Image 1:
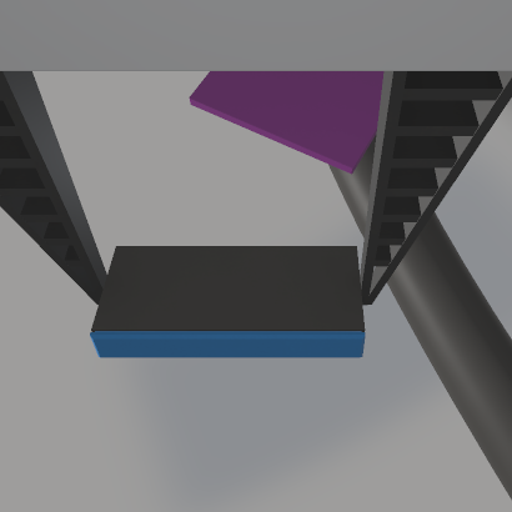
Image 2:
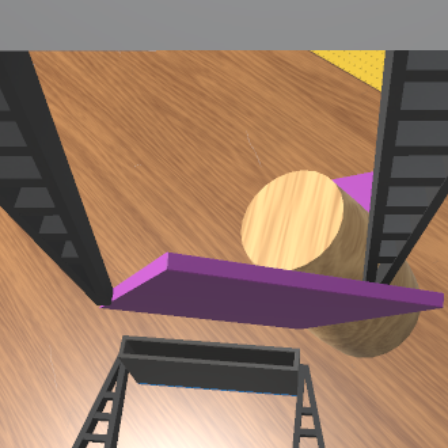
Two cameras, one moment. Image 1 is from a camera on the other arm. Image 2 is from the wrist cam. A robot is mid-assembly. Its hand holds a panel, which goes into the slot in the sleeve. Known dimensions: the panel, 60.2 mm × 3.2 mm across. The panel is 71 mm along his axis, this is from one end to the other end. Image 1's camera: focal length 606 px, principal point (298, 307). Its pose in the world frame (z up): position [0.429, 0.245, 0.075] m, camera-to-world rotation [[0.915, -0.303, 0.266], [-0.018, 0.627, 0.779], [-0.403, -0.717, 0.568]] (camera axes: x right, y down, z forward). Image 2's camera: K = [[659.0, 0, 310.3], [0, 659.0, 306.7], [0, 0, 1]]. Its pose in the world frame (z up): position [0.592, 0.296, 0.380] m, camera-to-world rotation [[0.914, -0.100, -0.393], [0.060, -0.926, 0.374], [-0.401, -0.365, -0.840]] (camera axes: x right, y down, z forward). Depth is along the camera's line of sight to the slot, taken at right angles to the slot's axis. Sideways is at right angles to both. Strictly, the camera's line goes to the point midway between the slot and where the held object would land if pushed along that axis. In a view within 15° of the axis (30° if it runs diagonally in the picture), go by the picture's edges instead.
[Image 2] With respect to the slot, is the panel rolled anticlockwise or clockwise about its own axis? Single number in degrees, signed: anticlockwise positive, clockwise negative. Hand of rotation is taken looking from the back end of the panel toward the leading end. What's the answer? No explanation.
5

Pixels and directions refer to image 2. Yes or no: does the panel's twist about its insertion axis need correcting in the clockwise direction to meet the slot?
Yes

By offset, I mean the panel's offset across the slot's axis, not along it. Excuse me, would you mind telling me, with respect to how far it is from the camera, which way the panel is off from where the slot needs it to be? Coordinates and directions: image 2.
Too near the camera

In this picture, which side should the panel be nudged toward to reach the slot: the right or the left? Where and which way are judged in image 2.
It should be nudged toward the left.

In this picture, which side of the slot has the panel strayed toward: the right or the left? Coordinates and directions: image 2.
It has strayed toward the right.

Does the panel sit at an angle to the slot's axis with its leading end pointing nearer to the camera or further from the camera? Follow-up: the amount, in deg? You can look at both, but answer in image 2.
27 degrees further

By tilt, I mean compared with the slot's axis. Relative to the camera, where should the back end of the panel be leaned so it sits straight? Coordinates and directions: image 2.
Away from the camera

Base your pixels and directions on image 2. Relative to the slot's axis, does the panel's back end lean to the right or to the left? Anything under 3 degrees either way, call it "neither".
right

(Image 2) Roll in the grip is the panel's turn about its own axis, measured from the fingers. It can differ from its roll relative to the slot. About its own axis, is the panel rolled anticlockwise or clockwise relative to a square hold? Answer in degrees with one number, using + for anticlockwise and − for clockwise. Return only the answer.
-4

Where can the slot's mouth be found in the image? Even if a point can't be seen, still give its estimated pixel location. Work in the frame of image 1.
(237, 257)

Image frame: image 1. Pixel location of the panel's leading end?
(268, 135)

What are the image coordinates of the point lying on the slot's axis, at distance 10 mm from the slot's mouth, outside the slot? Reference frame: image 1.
(239, 233)

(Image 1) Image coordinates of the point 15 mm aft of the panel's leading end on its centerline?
(290, 104)

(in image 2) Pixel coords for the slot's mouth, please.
(209, 352)

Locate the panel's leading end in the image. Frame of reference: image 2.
(207, 314)

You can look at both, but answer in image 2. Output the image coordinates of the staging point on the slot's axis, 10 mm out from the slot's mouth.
(205, 342)

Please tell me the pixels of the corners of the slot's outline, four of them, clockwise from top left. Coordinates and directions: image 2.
(126, 339), (294, 352), (293, 366), (123, 353)

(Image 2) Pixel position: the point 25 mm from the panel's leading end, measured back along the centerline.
(237, 305)

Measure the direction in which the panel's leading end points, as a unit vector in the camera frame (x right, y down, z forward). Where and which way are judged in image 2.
[-0.45, 0.09, 0.89]

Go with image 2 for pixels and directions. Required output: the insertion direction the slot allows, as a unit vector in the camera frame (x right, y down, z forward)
[0.00, 0.42, 0.91]

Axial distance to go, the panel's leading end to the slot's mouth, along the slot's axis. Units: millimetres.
50.4 mm

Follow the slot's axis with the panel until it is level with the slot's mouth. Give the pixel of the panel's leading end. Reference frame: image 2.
(226, 371)

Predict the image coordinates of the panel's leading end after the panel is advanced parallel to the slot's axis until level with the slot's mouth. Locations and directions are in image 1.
(262, 239)
